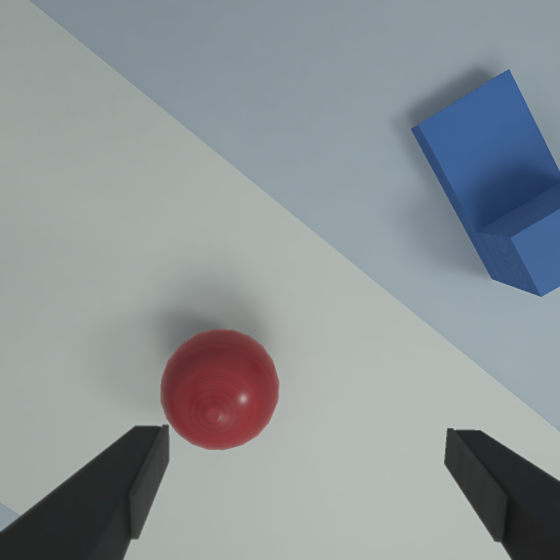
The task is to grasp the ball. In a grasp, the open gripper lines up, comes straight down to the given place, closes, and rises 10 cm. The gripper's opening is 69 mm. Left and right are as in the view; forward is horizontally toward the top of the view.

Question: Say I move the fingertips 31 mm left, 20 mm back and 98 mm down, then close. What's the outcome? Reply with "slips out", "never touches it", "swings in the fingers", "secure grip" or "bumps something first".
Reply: secure grip

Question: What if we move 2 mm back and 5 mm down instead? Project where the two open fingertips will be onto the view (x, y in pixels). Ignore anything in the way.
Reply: (174, 437) and (437, 440)

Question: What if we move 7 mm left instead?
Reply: (141, 442) and (417, 445)
